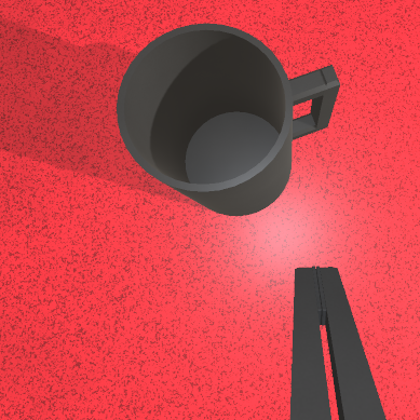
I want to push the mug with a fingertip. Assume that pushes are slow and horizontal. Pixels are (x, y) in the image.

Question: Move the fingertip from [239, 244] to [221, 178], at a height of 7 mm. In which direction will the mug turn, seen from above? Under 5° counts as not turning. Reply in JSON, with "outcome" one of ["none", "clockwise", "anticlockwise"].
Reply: {"outcome": "clockwise"}
